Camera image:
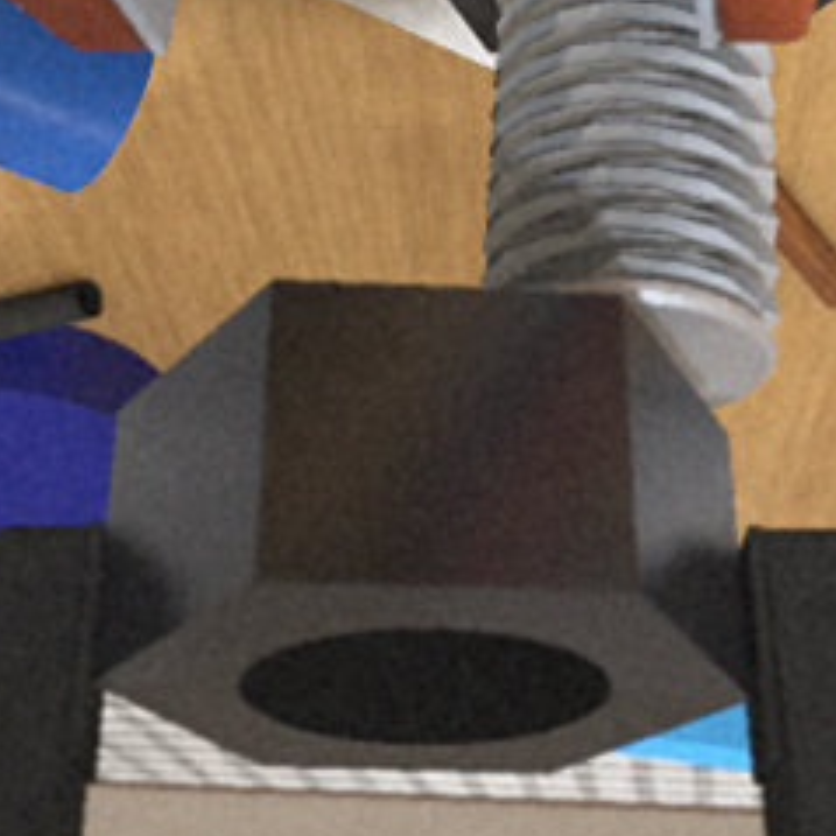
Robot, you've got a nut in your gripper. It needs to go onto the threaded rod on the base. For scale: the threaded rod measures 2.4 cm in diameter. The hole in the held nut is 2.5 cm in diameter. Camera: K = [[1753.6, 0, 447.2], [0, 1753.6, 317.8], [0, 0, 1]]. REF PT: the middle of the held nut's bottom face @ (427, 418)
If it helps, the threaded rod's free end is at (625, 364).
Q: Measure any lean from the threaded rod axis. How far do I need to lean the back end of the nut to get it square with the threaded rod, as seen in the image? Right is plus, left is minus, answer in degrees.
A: -4°

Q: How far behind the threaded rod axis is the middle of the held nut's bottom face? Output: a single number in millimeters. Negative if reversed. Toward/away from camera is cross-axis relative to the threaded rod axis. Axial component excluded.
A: -6

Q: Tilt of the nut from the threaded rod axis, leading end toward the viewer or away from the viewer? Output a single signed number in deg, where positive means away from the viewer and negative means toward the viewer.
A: 4
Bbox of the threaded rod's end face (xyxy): [485, 301, 767, 419]
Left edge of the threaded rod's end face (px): (485, 357)
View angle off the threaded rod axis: 65°
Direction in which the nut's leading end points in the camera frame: [0.00, -0.87, 0.50]
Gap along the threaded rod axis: 8 mm
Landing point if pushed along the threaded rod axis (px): (434, 319)
